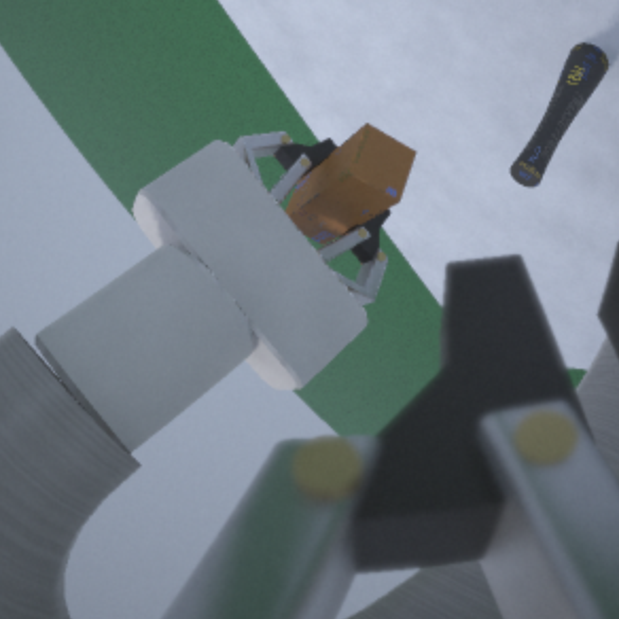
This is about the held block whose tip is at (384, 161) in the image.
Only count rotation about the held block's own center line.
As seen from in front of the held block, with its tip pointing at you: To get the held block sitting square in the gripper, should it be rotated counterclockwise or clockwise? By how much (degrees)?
25° clockwise
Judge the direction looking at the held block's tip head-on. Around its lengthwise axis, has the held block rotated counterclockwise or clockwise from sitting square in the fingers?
counterclockwise
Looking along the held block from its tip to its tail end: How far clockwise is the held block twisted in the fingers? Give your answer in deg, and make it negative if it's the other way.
-25
